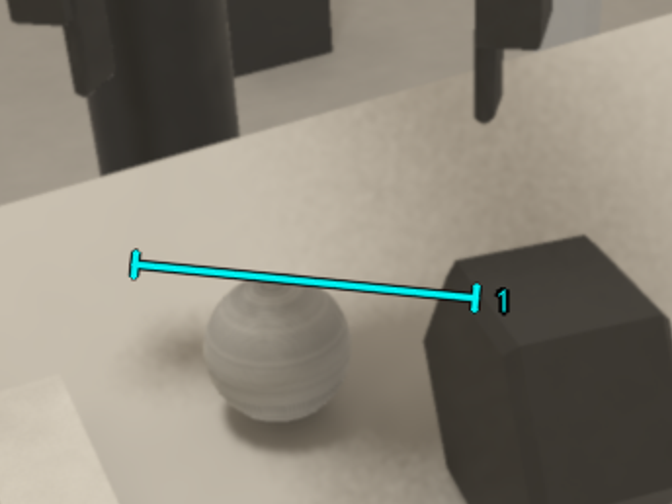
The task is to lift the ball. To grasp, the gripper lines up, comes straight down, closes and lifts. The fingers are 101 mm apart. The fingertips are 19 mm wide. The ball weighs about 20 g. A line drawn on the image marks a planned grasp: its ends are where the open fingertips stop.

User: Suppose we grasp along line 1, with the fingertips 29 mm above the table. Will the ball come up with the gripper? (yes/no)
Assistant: no
